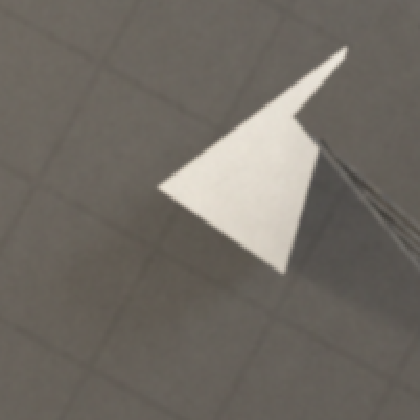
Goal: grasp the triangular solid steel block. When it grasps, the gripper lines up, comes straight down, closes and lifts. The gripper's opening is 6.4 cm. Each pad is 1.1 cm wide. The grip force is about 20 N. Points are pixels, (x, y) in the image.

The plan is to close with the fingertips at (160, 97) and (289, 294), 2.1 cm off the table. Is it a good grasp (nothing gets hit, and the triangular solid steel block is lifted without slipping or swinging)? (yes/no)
yes
